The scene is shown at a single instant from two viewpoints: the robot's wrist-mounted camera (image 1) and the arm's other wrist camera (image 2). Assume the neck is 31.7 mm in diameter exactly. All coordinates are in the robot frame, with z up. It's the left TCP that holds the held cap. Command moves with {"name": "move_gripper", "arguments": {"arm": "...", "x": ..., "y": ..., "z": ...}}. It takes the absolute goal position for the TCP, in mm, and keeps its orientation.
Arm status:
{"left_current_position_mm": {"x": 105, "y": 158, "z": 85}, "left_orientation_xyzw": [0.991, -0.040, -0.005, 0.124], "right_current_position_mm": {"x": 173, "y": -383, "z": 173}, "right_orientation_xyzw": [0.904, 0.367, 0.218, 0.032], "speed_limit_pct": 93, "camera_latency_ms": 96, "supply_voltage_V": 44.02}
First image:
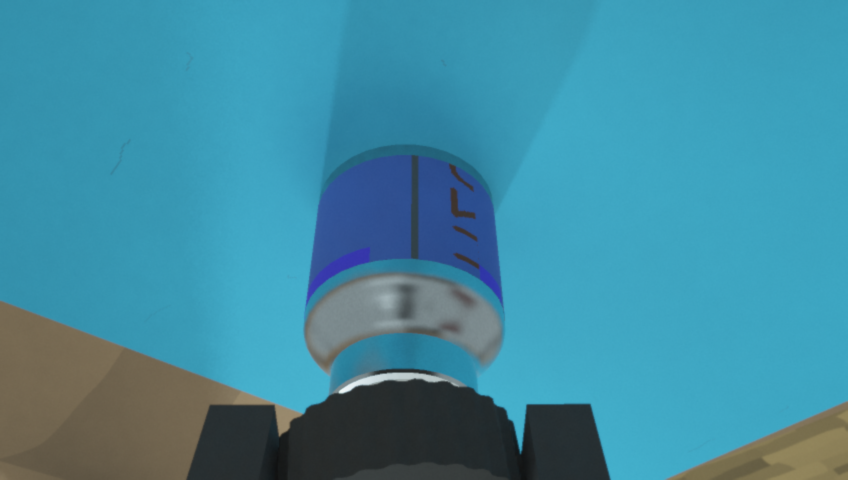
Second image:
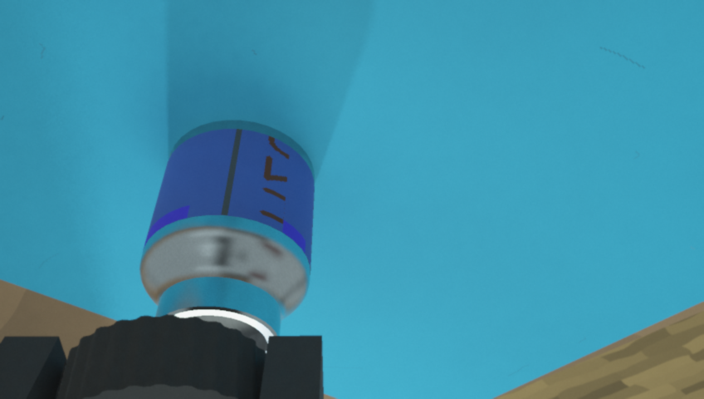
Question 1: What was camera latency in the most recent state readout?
96 ms
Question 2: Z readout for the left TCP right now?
85 mm
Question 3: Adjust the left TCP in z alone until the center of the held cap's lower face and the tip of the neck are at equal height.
{"name": "move_gripper", "arguments": {"arm": "left", "x": 105, "y": 158, "z": 60}}
